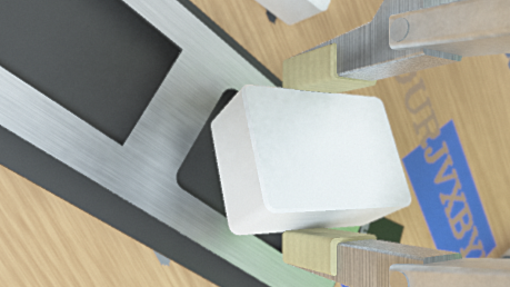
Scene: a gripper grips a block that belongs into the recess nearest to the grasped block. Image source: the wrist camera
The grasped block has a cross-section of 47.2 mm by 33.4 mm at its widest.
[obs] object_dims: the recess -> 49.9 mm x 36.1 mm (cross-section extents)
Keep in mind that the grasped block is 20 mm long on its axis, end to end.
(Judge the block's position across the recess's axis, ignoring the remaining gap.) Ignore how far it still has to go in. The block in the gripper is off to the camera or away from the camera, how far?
To the camera, 0.9 mm.
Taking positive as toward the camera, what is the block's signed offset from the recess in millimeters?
+0.9 mm
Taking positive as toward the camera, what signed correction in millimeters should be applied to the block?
-0.9 mm
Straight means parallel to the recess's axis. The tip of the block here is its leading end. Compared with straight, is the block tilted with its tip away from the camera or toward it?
It's tilted with its tip away from the camera.
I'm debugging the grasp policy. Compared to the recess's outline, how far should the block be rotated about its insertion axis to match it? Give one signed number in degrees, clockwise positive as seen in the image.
32°
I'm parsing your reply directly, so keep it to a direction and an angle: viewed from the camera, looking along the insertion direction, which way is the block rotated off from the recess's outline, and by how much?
counterclockwise 32°
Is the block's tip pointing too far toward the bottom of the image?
Yes
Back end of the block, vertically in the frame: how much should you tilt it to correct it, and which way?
21°, down
